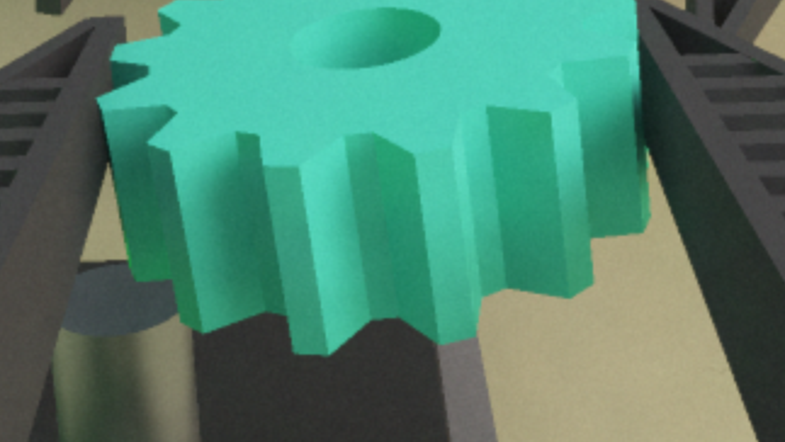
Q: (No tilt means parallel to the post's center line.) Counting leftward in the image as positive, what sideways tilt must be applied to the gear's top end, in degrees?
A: -5.4°
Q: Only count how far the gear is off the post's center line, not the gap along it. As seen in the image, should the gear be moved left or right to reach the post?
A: Left
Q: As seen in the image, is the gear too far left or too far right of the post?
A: Too far right
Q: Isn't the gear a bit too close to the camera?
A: Yes
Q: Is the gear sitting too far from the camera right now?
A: No
